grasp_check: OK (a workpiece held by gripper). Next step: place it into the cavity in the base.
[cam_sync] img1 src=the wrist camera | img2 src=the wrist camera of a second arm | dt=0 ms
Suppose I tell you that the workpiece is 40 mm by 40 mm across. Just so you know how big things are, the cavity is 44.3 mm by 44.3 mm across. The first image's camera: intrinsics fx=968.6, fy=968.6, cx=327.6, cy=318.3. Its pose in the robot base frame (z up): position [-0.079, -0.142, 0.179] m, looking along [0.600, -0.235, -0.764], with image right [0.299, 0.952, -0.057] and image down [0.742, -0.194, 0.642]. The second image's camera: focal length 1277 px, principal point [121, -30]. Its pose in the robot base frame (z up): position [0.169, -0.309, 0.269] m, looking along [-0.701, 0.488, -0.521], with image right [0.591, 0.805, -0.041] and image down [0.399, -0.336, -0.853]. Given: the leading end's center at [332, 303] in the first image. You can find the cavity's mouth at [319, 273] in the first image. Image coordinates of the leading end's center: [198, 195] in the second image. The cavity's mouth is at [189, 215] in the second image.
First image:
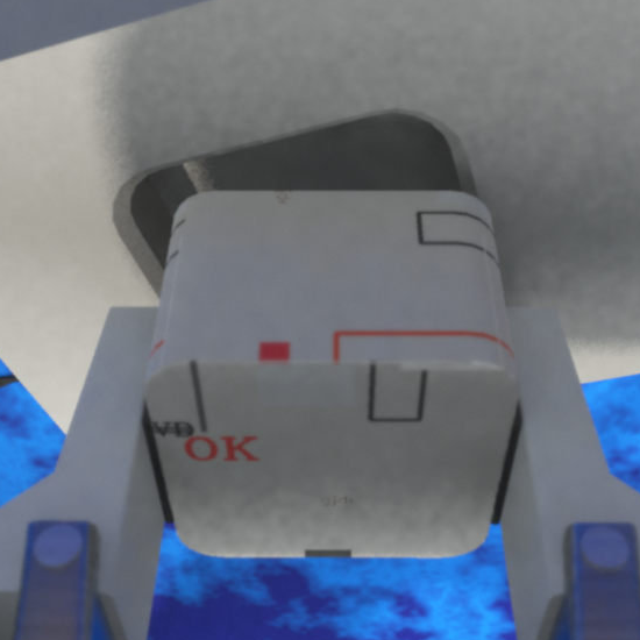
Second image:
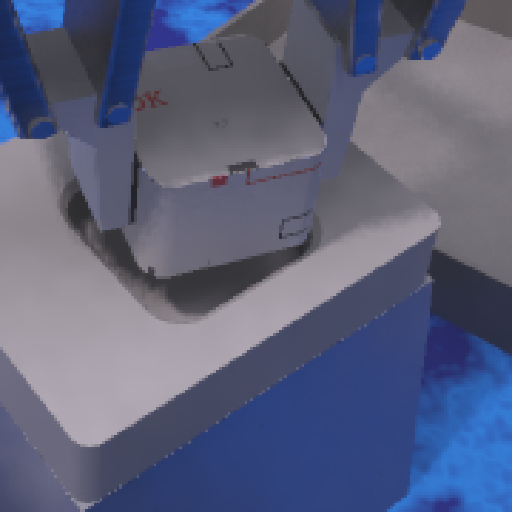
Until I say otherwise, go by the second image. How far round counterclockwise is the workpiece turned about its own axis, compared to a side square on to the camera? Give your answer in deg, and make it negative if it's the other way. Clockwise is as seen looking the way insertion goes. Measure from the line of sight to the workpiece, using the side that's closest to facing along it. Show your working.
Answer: Across its leading end, its midline runs from [114, 214] to [279, 176]
Square to the camera, that would run from [110, 183] to [287, 206]
So it's rolled about 27° counterclockwise
Final answer: 27
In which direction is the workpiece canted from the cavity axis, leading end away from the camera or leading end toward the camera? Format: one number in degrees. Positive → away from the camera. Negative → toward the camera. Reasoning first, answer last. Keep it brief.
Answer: Leading end at [198, 195]
20 mm back along its center line: [206, 130]
If it were straight, that would be at [205, 130]
The difference has a component of 0.4 px away from the camera
At about 3.26 px/mm, that's 0.4 / 3.26 = 0.1 mm
Its tail end leans asin(0.1 / 20) = 0° that way
Final answer: 0
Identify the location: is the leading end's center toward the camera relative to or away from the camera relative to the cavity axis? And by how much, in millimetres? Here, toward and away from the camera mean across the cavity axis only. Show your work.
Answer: The second image: leading end at [198, 195], cavity at [189, 215]
The first image: leading end at [332, 303], cavity at [319, 273]
Let g be the gap along the axis, d the offset away from the second image's camera, and s the offset to the right in the second image
s ≈ 1.6 mm
In the second image it looks 4.8 mm out along the axis: 0.67 g + 0.74 d = 4.8
In the first image it looks 4.1 mm out along the axis: 0.7 g - 0.66 d + 0.29 s = 4.1
Solving: g = 6.1 mm, d = 1.0 mm
Final answer: 1.0 mm away
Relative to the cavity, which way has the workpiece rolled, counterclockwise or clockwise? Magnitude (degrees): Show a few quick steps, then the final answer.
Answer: Across its leading end, its midline runs from [114, 214] to [279, 176]
Matched to the cavity, that would run from [127, 233] to [265, 159]
So it's rolled about 17° clockwise
Final answer: 17° clockwise
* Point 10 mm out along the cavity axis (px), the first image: [318, 325]
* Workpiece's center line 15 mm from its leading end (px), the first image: [332, 388]
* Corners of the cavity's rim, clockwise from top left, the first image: [107, 191], [437, 109], [503, 343], [232, 394]
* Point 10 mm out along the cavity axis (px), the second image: [192, 185]
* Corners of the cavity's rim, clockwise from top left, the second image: [54, 197], [203, 121], [328, 235], [173, 328]
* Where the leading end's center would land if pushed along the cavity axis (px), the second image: [197, 213]
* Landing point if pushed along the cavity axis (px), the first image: [333, 272]
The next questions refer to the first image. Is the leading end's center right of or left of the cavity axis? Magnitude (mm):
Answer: 1.9 mm right
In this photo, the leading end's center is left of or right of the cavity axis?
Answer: Right
